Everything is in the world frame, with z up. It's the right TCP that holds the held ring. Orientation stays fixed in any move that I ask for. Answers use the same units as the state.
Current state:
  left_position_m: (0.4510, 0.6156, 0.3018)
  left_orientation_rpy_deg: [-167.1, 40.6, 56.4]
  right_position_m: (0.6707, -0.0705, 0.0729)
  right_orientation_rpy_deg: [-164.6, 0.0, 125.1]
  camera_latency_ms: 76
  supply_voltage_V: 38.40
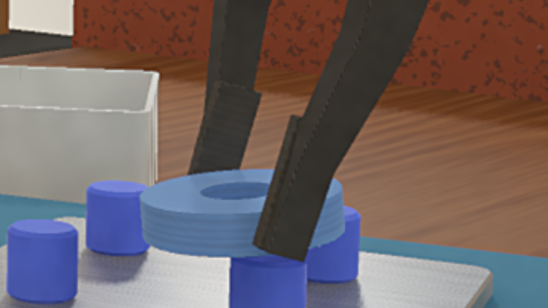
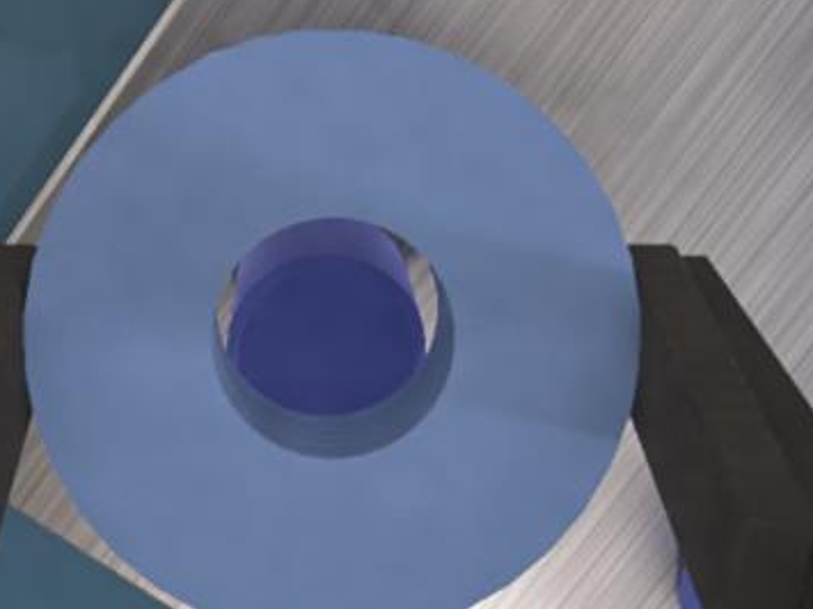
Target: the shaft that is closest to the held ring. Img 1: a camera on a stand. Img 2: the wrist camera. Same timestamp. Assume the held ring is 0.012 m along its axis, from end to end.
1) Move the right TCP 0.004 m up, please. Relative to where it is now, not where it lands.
(0.0000, 0.0000, 0.0040)
